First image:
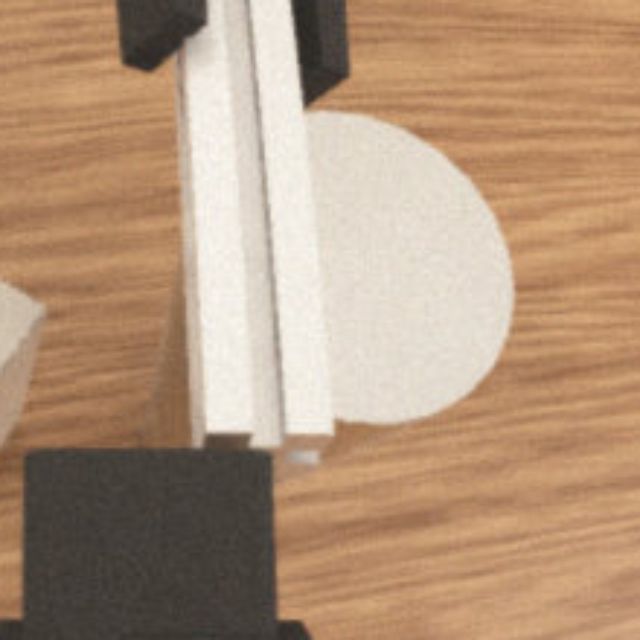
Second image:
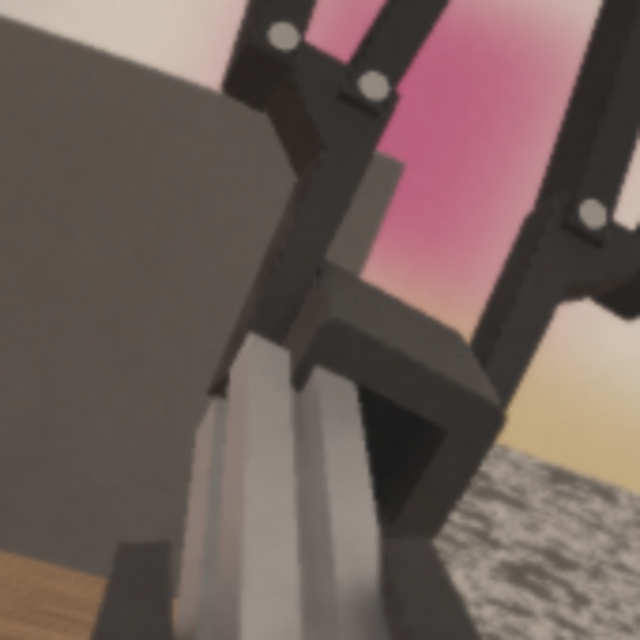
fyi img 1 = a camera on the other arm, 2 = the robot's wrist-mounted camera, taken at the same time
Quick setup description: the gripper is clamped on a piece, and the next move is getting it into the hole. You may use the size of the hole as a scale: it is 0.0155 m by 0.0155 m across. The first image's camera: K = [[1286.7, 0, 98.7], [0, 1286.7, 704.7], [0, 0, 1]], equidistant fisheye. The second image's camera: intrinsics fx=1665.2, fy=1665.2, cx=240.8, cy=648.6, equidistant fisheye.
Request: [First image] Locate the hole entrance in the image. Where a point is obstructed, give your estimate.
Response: [143, 483]

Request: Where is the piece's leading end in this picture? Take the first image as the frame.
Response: [261, 456]

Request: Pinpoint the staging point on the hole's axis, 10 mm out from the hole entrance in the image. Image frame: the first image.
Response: [142, 406]

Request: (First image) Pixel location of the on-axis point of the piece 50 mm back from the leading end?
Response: [237, 122]

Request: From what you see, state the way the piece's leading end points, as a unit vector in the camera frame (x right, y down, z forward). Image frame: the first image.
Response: [0.02, 0.98, -0.18]

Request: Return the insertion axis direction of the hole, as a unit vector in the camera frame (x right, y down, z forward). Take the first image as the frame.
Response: [0.01, 0.99, -0.12]

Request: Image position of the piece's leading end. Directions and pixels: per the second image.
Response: [275, 408]

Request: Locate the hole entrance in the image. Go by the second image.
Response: [369, 453]

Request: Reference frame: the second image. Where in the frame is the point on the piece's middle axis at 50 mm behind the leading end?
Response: [278, 575]

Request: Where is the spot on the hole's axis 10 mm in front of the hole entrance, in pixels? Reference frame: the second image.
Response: [375, 478]

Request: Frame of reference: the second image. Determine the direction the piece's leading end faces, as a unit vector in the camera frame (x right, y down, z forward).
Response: [0.01, -0.47, 0.88]

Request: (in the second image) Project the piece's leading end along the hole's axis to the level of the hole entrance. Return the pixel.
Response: [274, 400]

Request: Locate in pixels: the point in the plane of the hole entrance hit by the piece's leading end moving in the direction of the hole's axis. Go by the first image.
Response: [262, 483]

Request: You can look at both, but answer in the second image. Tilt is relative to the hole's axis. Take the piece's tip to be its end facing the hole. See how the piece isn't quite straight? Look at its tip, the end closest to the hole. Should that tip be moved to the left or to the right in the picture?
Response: Left

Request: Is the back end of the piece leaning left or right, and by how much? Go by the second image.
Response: Left, 2°

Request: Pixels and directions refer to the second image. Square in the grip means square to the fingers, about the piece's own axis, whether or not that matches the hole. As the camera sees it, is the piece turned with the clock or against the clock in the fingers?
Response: with

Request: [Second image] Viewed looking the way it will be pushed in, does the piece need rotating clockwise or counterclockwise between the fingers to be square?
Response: counterclockwise

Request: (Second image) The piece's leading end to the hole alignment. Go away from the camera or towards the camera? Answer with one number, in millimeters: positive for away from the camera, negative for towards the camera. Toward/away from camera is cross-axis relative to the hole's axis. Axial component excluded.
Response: +9

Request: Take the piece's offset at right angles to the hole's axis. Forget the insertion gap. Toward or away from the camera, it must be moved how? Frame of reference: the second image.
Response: Away from the camera

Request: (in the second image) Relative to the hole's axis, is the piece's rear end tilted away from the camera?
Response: Yes

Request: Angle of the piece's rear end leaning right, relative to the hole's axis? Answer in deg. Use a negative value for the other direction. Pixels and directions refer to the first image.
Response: -1

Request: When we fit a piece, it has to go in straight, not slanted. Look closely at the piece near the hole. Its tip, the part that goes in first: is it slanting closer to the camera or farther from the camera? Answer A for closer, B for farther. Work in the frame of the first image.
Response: A

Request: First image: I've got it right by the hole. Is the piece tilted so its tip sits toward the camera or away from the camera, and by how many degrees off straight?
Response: Tip toward the camera, 3°
